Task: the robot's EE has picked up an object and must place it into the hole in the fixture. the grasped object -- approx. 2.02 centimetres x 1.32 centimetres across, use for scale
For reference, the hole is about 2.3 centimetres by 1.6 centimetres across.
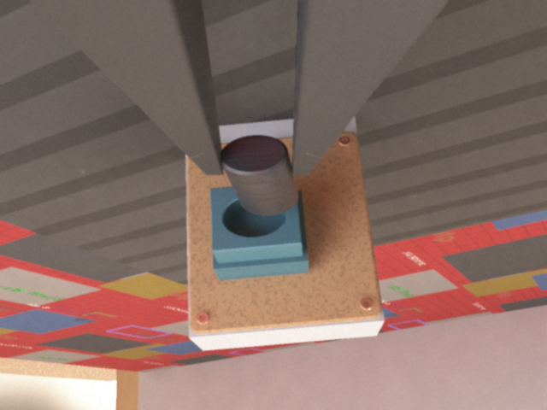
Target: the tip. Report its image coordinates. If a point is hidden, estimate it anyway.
(269, 198)

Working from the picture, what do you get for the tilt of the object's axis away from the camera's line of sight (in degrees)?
24

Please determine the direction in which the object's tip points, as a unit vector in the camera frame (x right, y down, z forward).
[0.13, 0.37, 0.92]

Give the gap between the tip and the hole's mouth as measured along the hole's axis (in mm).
12

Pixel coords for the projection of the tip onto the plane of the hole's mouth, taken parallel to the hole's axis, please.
(271, 212)

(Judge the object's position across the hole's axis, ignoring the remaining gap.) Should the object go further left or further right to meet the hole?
left

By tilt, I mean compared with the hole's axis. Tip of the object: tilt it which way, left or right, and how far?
4° to the left

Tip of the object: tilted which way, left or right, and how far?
4° to the right

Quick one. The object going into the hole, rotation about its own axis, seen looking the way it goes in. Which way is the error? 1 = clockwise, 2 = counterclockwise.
1

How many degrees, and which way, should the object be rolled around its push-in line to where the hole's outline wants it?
4° counterclockwise.

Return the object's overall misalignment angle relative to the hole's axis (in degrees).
4
